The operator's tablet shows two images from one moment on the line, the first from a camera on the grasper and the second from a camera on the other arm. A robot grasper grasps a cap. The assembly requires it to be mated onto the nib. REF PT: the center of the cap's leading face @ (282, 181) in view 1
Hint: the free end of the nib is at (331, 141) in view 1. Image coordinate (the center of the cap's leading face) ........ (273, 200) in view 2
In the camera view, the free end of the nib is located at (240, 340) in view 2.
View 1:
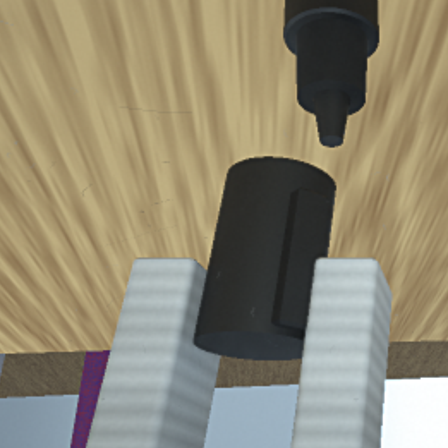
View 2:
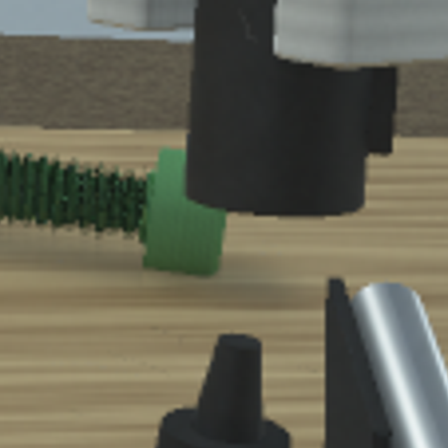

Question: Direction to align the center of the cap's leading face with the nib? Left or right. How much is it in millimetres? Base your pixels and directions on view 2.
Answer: left, 1.1 mm
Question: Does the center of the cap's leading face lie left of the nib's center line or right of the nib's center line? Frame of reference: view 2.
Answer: right
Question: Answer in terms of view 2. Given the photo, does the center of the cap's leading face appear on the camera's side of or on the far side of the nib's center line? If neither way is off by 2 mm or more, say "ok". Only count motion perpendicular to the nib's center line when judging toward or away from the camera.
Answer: far side
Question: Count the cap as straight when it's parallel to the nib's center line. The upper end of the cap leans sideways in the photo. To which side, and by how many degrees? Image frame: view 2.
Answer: Left, 5°
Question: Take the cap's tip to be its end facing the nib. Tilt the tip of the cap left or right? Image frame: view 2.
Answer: Left
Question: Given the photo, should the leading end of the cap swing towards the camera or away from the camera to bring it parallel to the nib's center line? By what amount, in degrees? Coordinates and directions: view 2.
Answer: away, 4°
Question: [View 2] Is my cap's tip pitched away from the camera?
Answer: No.
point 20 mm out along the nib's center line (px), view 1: (330, 239)
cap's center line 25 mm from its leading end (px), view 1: (259, 325)
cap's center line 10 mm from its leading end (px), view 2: (280, 102)
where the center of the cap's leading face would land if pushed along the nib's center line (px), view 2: (255, 311)
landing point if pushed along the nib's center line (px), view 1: (285, 122)
